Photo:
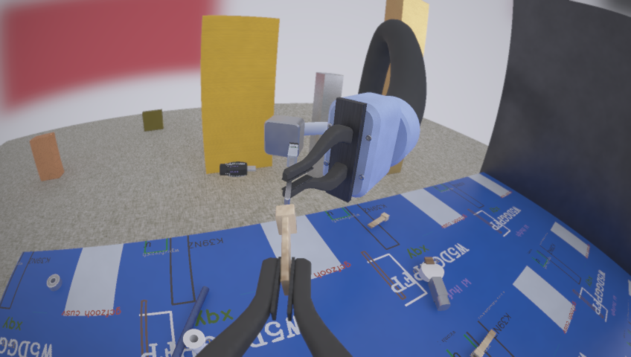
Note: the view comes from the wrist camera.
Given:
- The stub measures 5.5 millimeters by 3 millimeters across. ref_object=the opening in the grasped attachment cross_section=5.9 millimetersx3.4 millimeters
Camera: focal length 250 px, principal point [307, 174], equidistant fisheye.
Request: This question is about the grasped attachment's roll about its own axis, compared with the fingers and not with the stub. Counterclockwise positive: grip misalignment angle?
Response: +5°
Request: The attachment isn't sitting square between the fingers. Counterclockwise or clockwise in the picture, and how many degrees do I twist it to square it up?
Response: Clockwise, 5°
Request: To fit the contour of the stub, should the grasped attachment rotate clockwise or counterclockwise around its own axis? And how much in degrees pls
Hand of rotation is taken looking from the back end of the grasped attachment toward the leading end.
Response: clockwise, 12 degrees
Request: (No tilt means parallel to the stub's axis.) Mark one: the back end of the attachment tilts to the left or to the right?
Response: right
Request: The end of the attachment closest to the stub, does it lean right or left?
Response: It leans left.
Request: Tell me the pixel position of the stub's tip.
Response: [286, 203]
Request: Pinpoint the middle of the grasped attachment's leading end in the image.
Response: [286, 214]
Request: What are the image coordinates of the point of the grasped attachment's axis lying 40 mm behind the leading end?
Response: [286, 277]
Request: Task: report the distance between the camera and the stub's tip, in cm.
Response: 13.2 cm
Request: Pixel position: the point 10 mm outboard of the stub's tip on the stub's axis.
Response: [285, 213]
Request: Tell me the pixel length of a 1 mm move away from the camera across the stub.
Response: 1.6
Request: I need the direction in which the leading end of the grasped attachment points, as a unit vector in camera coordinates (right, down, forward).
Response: [-0.07, -0.43, 0.90]
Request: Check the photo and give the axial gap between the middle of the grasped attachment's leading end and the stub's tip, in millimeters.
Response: 12 mm
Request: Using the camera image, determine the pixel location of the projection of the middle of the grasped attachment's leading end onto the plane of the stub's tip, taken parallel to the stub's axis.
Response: [287, 201]
